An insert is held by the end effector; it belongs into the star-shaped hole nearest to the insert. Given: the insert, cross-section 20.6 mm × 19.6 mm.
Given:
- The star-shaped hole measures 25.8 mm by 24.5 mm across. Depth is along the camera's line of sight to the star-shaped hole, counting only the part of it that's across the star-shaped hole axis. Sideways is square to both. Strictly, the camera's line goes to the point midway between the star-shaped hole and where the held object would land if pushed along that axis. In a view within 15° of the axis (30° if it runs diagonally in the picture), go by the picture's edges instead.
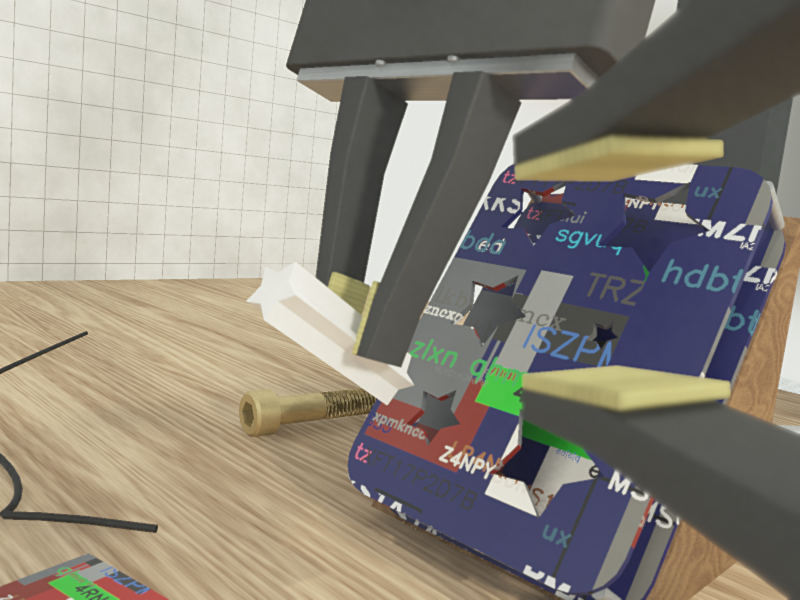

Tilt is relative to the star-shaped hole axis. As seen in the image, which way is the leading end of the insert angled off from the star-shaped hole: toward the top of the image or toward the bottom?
top

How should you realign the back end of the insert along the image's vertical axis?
Tilt it up

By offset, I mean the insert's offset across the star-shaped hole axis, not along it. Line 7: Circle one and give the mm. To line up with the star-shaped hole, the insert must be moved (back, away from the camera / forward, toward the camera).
Back, away from the camera, 0.8 mm

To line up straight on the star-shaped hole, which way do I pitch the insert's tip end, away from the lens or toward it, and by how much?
Toward the lens, 1.9°

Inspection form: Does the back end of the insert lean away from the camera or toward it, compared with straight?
The back end leans 1.9° toward the camera.

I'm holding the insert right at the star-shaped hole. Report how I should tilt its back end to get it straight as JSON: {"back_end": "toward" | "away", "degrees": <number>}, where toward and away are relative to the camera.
{"back_end": "away", "degrees": 1.9}
